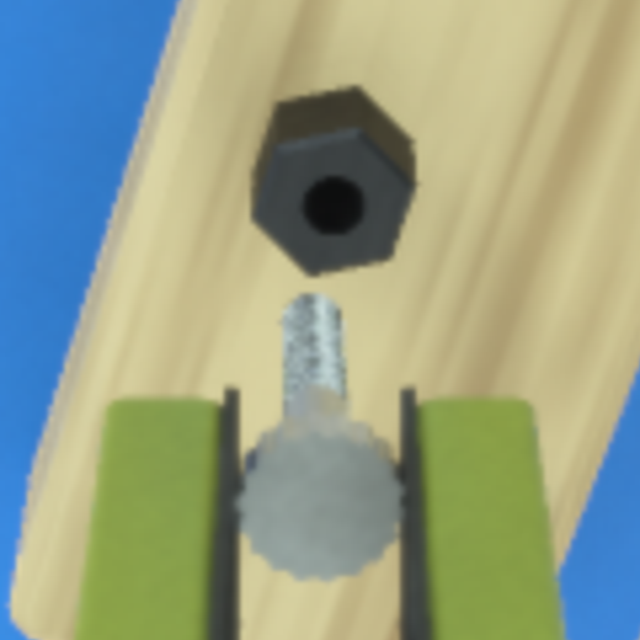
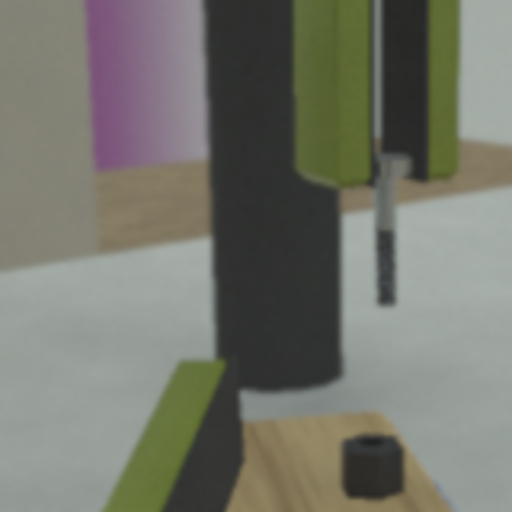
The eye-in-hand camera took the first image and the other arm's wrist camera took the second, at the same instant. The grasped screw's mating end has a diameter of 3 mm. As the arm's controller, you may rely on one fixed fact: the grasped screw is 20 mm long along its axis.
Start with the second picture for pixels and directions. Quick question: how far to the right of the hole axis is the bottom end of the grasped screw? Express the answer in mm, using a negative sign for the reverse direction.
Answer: 2.1
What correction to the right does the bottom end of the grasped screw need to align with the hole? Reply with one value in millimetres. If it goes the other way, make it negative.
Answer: -2.1
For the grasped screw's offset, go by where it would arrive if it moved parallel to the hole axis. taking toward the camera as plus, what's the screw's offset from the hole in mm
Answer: +1.2 mm
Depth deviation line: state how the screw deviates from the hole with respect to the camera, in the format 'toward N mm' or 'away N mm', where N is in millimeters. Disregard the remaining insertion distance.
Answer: toward 1.2 mm
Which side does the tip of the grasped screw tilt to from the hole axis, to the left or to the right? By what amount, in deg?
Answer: 1° right
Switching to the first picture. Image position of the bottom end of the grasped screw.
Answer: (311, 319)
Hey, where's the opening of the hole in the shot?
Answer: (334, 206)
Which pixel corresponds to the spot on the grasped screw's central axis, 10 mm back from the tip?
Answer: (316, 409)
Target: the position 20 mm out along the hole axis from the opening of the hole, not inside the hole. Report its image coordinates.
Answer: (338, 361)
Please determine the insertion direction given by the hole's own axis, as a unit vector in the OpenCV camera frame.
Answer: [-0.01, -0.39, 0.92]
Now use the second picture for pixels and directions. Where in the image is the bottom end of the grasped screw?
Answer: (386, 304)
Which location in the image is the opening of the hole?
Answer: (371, 442)
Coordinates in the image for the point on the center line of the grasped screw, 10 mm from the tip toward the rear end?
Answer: (385, 231)
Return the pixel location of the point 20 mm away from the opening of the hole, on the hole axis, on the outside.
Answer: (370, 301)
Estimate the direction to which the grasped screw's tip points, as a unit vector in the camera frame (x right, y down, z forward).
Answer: [-0.01, 0.97, 0.25]
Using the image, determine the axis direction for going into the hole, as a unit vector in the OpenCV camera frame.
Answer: [-0.02, 0.97, 0.24]
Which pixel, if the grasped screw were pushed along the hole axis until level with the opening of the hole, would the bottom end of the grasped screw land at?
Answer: (387, 444)
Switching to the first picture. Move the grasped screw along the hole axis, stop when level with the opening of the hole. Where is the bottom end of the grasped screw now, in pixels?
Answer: (310, 169)
